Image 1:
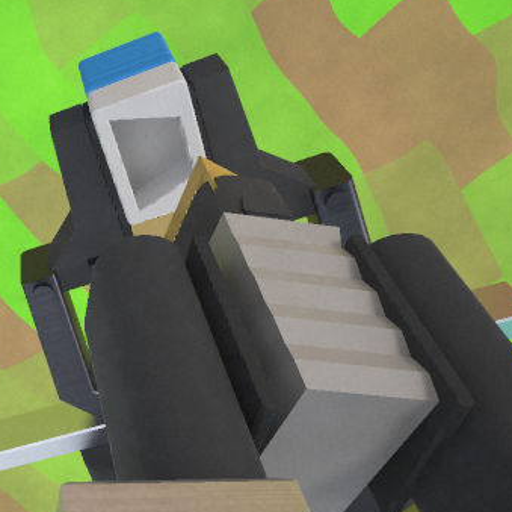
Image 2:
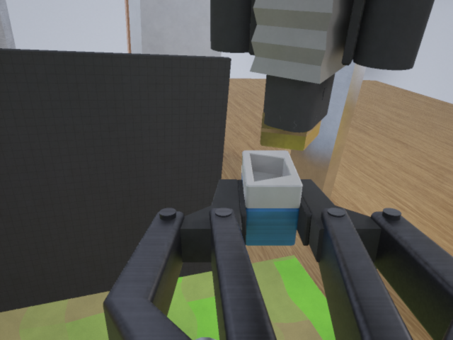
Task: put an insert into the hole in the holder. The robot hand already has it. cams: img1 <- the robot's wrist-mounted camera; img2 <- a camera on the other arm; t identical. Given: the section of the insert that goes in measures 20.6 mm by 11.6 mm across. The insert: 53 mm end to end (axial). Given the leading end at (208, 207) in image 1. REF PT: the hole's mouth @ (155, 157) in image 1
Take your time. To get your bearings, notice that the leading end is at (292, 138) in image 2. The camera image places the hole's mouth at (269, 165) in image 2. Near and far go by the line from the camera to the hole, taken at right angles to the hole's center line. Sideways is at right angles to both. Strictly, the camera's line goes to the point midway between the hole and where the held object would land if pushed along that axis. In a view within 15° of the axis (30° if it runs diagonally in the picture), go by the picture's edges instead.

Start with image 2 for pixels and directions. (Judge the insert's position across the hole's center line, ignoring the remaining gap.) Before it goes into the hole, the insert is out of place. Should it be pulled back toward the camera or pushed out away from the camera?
Pushed out
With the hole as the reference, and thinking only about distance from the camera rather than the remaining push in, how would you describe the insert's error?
Closer to the camera than the target
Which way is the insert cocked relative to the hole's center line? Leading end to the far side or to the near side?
Far side
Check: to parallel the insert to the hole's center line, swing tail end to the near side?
No
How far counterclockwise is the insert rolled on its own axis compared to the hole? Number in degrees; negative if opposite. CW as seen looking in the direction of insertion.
-32.8
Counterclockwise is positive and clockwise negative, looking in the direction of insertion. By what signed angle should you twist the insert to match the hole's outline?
+32.8°
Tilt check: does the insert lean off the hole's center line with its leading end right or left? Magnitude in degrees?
1.8 degrees left
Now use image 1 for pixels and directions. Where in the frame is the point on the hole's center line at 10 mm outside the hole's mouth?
(166, 186)
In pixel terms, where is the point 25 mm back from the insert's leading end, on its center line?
(253, 305)
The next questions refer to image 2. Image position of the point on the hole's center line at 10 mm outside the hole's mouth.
(271, 138)
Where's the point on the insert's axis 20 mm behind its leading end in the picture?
(302, 70)
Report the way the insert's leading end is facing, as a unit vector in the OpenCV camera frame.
[-0.02, 0.85, 0.52]
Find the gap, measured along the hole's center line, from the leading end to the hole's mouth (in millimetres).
12.0
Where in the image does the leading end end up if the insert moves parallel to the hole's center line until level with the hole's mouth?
(289, 173)
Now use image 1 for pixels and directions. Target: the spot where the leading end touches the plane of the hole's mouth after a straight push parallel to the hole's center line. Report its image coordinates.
(193, 172)
